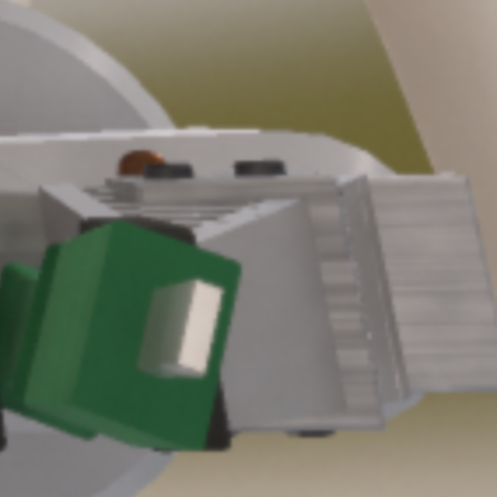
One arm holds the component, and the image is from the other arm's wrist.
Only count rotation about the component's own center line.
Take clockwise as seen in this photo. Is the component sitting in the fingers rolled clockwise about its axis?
yes

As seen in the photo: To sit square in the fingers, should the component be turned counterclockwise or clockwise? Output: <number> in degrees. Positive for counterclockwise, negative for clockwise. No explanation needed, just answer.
22

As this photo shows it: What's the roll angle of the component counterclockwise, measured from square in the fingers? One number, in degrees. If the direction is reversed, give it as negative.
-22
